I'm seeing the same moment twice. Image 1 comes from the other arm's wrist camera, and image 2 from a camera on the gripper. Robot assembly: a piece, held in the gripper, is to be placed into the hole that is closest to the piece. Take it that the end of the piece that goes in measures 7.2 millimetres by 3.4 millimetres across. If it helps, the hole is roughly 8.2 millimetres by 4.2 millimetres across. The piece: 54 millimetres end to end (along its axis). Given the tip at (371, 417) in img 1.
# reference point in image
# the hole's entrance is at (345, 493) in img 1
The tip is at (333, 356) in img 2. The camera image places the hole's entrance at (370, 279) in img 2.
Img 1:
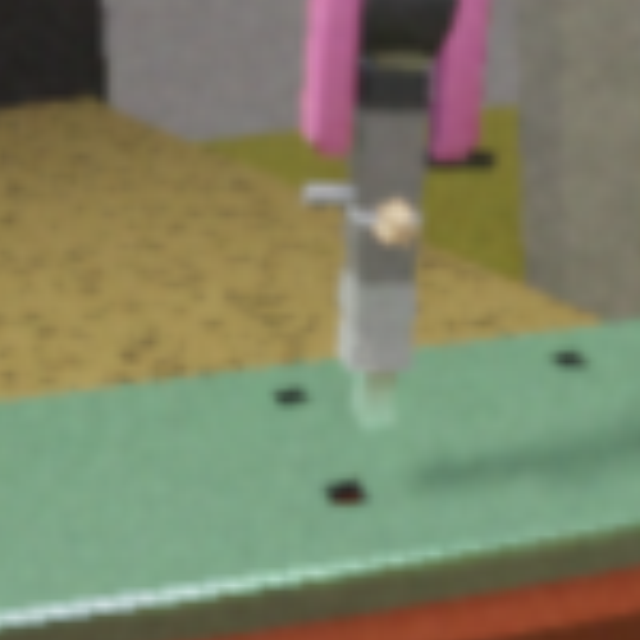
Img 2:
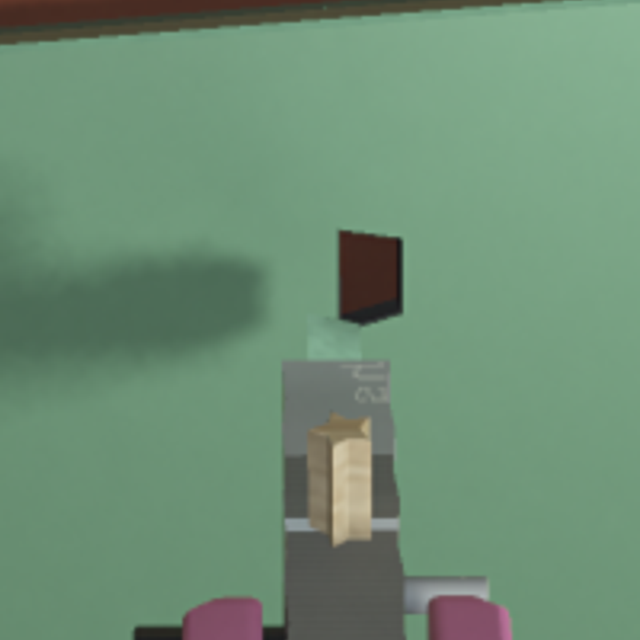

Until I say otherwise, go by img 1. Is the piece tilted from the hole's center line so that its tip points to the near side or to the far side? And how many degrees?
Near side, 0.5°
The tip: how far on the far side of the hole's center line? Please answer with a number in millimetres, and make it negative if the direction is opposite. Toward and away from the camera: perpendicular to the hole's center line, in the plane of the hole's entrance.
0.8
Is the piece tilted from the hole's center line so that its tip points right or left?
Left
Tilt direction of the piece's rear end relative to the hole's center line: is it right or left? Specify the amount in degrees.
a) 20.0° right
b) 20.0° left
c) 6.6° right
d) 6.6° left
c
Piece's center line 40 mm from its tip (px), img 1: (392, 63)
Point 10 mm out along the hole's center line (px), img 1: (338, 410)
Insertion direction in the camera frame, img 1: [0.01, 0.96, 0.27]
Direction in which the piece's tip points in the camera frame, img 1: [-0.10, 0.97, 0.24]
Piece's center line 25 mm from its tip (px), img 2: (342, 592)
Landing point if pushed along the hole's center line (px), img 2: (316, 285)
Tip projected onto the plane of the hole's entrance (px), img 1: (377, 487)
